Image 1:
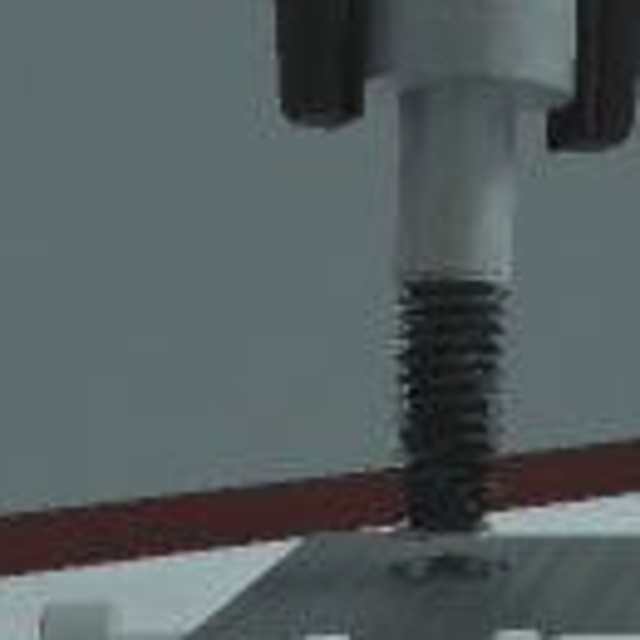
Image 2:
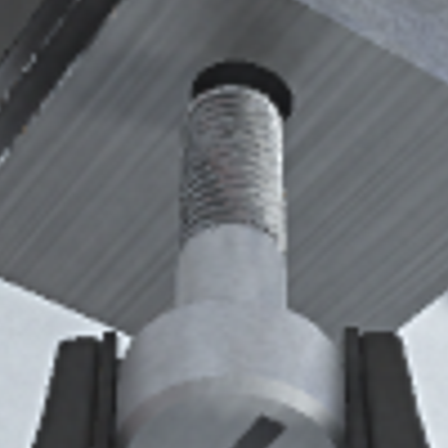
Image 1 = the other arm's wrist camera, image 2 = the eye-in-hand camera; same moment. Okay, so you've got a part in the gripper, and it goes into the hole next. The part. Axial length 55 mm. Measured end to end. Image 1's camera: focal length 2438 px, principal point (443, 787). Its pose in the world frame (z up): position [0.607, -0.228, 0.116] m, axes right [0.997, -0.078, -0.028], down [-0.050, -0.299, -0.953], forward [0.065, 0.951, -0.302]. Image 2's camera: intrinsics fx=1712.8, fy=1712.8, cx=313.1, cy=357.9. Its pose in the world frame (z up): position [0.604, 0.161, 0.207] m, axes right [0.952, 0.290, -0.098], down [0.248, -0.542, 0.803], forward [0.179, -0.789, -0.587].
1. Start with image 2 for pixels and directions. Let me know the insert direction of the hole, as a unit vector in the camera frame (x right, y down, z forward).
[0.10, -0.80, 0.59]

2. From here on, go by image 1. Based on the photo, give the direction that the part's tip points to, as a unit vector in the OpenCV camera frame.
[-0.03, 0.99, 0.10]

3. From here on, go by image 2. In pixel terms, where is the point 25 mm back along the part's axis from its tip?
(231, 261)

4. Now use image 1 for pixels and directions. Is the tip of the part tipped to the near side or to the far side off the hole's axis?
near side

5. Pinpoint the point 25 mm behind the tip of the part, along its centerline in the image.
(452, 288)

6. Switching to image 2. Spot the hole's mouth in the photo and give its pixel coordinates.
(242, 98)

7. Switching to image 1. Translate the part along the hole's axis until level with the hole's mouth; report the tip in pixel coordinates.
(445, 570)

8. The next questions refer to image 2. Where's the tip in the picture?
(232, 124)

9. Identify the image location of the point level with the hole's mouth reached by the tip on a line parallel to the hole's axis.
(235, 106)

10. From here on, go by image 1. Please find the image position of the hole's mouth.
(448, 567)

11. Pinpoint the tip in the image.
(444, 540)

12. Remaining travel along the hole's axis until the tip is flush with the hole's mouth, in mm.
3 mm

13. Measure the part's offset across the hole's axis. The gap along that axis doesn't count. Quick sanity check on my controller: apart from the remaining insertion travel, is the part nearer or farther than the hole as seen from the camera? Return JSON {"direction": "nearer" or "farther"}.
{"direction": "nearer"}

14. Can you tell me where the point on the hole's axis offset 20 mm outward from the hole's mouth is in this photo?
(443, 369)

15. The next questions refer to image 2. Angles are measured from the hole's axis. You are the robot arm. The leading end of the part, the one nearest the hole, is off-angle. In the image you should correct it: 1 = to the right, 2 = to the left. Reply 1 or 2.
1

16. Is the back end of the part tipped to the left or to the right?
right
